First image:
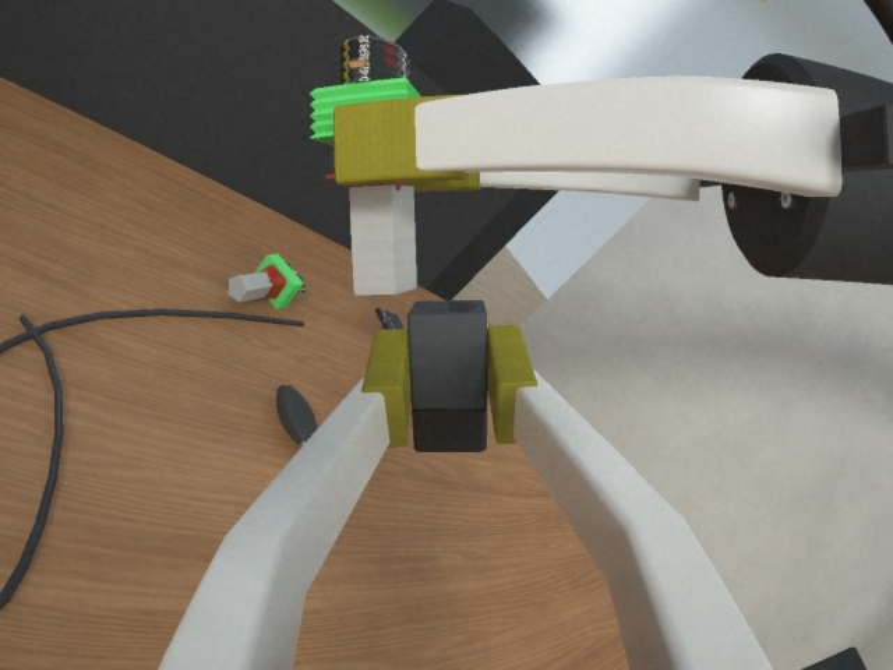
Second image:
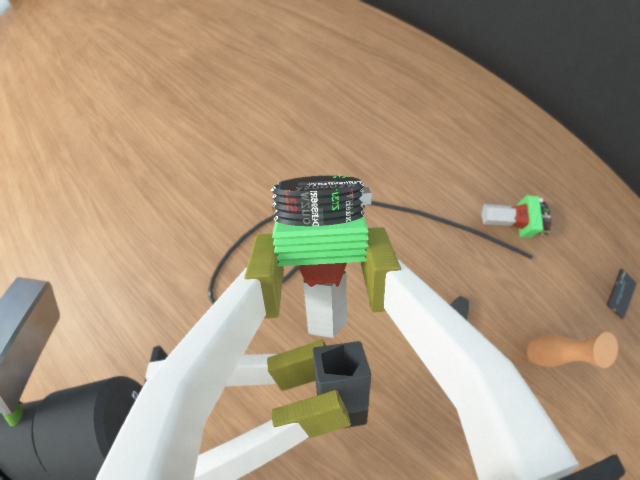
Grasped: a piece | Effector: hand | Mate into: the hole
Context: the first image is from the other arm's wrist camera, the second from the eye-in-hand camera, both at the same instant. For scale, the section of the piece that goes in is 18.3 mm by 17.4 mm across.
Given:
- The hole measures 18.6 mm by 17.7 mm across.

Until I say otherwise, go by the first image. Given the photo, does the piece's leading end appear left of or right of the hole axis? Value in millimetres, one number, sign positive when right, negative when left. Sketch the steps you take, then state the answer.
Tip at (382, 290), hole at (447, 306)
Gap along the axis ≈ 5.6 mm
Pushed straight in, it lands at (383, 310)
Its miss has a component of 64.5 px left
Scale that way ≈ 3.56 px/mm
Offset = 64.5 / 3.56 = 18.1 mm
=> -18.1
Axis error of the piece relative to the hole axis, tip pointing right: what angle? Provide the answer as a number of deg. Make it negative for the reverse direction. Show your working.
Tip at (382, 290)
50 mm back along its center line: (376, 110)
If it were straight, that would be at (376, 110)
The difference has a component of 0.0 px right
At about 3.66 px/mm, that's 0.0 / 3.66 = 0.0 mm
Its rear end leans asin(0.0 / 50) = 0° that way
=> 0
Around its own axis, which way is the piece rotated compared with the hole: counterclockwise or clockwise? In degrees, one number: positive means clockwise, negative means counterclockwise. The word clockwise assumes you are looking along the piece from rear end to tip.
6
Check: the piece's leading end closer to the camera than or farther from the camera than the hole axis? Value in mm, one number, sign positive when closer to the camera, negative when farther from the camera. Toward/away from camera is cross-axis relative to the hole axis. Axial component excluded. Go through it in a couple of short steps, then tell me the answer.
The first image: tip at (382, 290), hole at (447, 306)
The second image: tip at (325, 324), hole at (340, 360)
Let g be the gap along the axis, d the offset away from the first image's camera, and s the offset to the right in the first image
s ≈ -18.1 mm
In the first image it looks 5.0 mm out along the axis: 0.98 g + 0.18 d + 0.01 s = 5.0
In the second image it looks -6.5 mm across the axis (right is positive): 0.97 d + 0.26 s = -6.5
Solving: g = 5.6 mm, d = -1.8 mm
=> 1.8
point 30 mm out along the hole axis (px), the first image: (445, 200)
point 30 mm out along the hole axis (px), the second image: (339, 307)
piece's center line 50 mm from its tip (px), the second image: (320, 225)
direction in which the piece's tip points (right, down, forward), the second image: [0.05, 0.87, 0.48]
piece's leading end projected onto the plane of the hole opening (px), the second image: (326, 333)
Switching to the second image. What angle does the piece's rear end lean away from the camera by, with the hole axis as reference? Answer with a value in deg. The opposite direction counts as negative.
0
